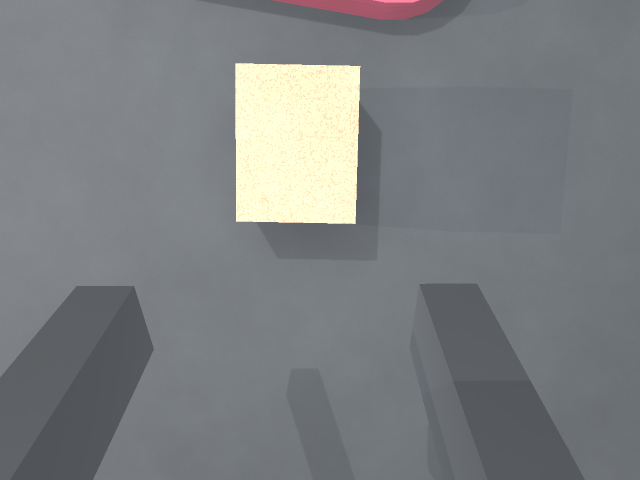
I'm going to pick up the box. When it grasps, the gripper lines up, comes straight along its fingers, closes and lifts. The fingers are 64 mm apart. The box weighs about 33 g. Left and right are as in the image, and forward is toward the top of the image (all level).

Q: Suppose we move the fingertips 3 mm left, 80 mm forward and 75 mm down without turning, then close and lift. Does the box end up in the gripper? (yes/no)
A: no

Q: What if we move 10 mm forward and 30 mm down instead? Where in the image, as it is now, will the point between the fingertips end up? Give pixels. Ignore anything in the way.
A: (288, 258)

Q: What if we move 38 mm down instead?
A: (291, 282)
